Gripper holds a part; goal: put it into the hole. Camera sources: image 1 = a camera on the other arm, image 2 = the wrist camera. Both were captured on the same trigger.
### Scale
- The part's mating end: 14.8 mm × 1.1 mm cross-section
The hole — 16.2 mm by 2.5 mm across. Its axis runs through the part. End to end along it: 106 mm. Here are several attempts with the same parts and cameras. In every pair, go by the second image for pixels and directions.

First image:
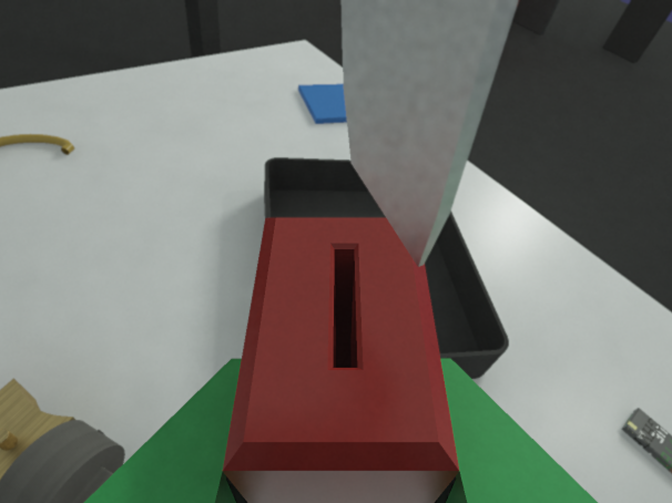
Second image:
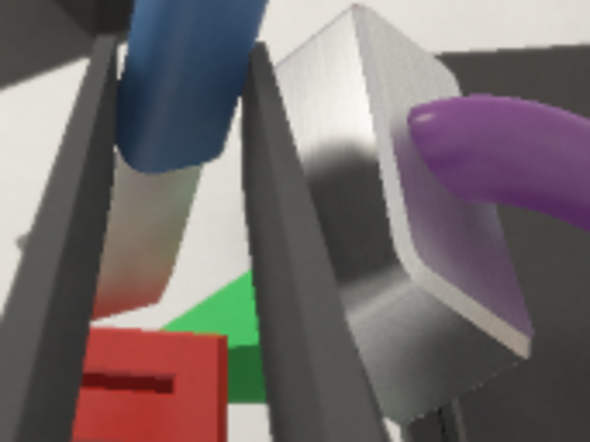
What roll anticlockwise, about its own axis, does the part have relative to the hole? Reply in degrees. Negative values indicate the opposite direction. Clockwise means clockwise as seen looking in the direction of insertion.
24
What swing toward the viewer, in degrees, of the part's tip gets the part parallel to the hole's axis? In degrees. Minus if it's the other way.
3
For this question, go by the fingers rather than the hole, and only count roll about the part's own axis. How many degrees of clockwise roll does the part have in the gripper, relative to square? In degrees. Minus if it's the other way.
-22
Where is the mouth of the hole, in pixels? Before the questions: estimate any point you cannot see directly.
(126, 381)

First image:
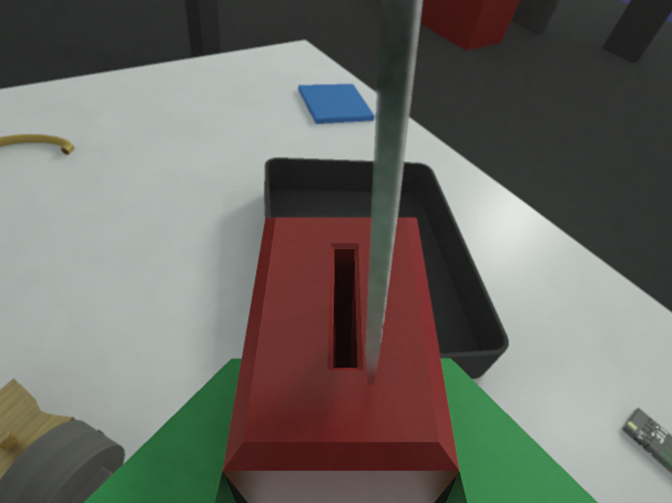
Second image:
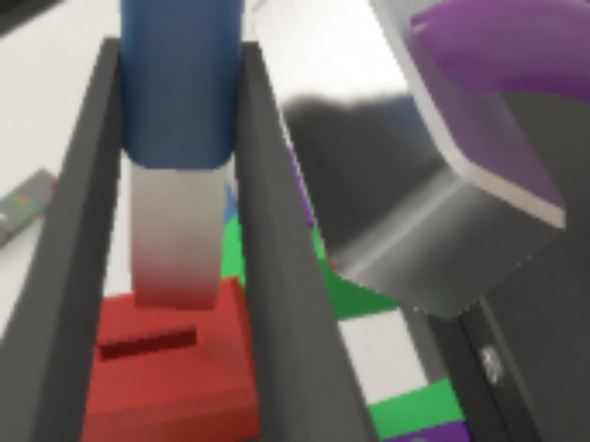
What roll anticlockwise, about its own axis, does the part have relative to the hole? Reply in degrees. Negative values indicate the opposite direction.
-10
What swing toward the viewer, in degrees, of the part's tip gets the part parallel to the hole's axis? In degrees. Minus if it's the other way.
1
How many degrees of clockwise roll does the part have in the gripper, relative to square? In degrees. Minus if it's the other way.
0
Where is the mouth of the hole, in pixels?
(149, 343)

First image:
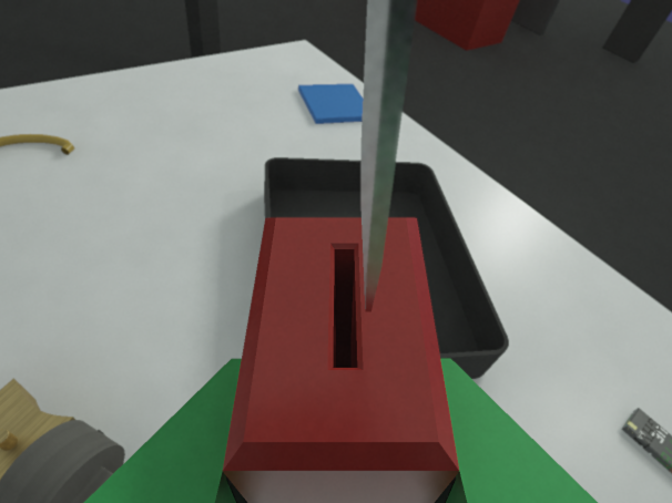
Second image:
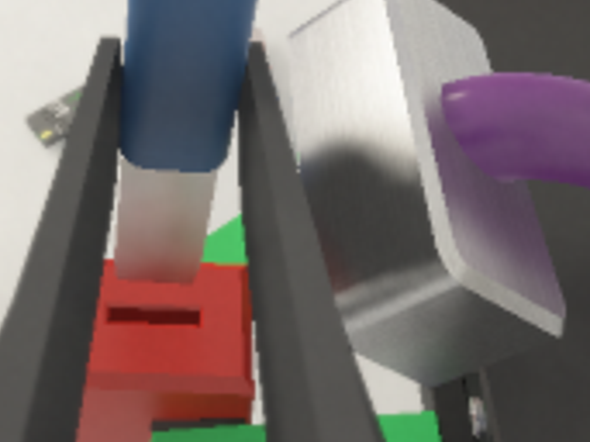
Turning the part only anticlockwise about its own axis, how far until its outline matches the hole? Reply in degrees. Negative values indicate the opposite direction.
0
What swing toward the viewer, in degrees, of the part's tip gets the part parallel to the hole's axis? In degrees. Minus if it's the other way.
0
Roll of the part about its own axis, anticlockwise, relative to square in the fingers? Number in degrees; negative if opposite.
0
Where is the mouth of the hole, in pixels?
(154, 314)

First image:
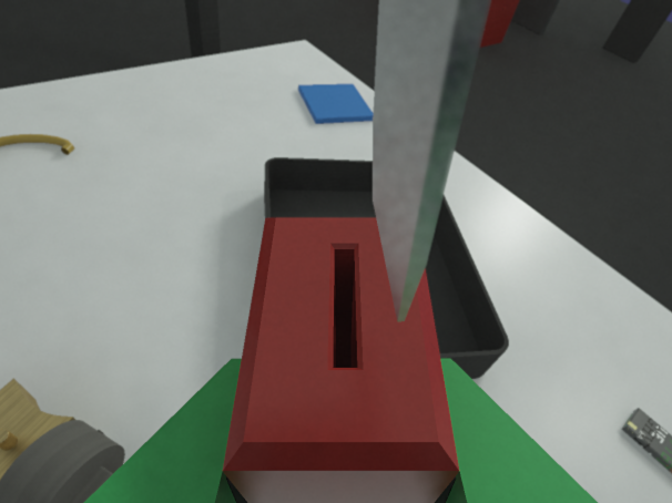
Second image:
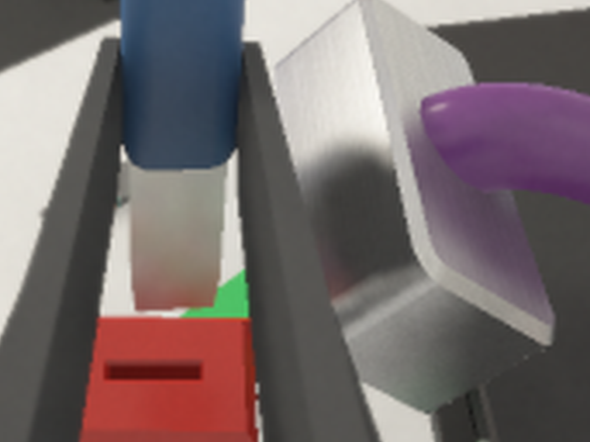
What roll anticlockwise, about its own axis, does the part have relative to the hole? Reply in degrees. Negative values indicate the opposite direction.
5
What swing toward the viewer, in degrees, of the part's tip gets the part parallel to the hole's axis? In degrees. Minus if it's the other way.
1
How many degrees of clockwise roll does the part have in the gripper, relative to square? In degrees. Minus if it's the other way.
-5
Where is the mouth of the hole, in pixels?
(153, 370)

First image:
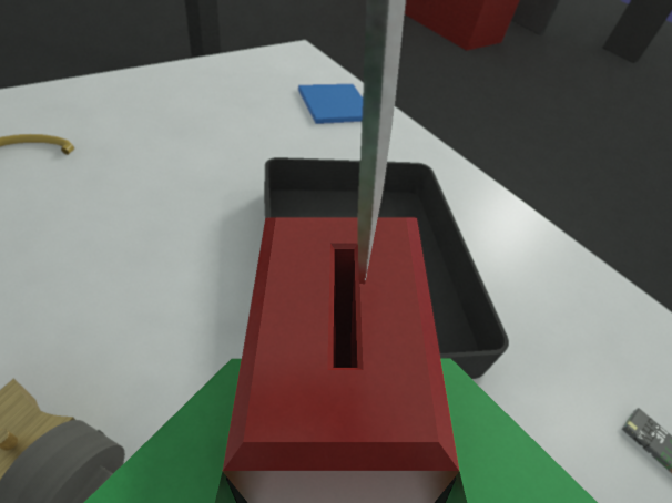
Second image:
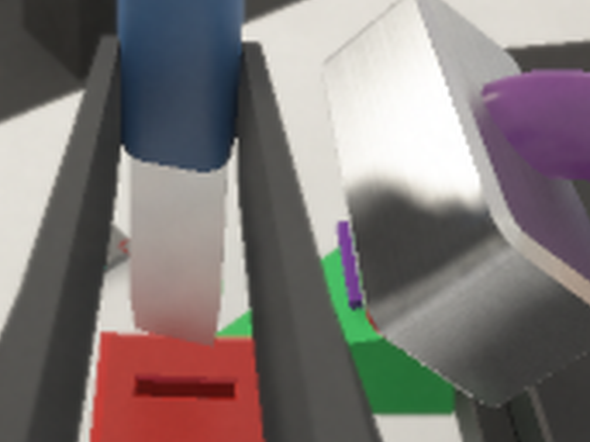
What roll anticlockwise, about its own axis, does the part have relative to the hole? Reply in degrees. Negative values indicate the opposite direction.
-11
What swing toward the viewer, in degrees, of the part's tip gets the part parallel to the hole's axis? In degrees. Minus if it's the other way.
0
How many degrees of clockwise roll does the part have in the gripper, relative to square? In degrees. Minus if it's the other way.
11
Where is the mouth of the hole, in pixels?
(186, 387)
